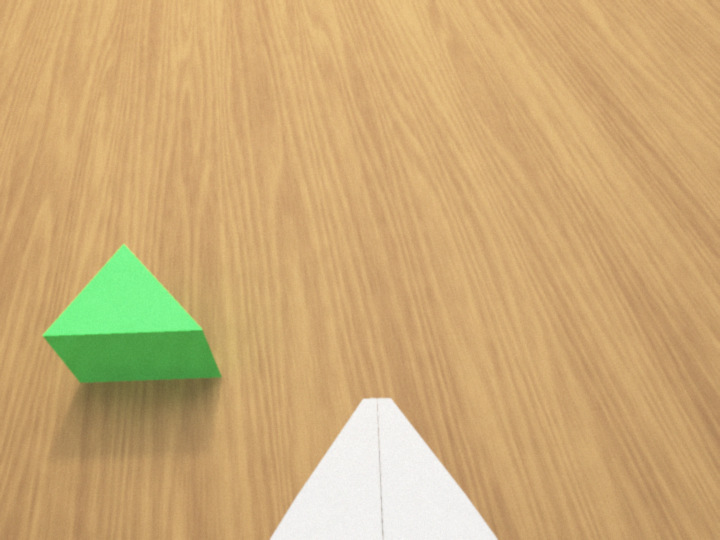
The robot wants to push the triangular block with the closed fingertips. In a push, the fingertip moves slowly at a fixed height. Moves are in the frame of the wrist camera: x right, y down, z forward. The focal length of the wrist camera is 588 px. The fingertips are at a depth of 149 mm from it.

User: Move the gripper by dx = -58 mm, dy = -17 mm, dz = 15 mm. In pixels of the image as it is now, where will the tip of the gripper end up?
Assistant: (167, 334)

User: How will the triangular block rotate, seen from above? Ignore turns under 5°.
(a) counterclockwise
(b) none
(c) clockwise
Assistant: b

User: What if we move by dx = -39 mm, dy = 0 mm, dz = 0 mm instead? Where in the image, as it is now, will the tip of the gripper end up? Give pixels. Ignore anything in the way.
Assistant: (223, 406)

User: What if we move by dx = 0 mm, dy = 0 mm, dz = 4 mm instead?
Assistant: (376, 403)
